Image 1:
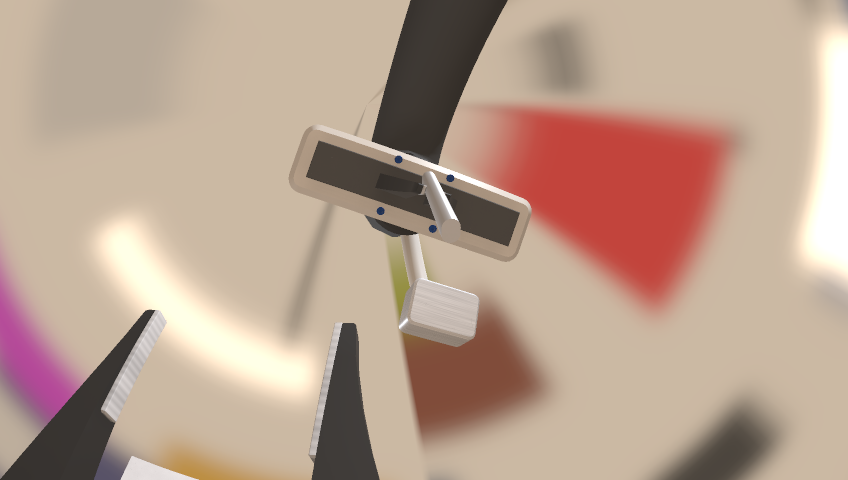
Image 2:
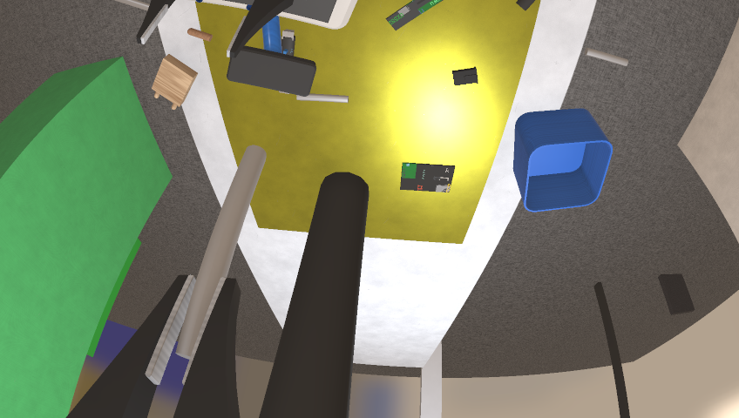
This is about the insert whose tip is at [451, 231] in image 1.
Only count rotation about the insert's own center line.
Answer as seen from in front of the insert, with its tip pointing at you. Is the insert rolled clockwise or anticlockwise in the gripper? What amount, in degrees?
anticlockwise, 19.9 deg
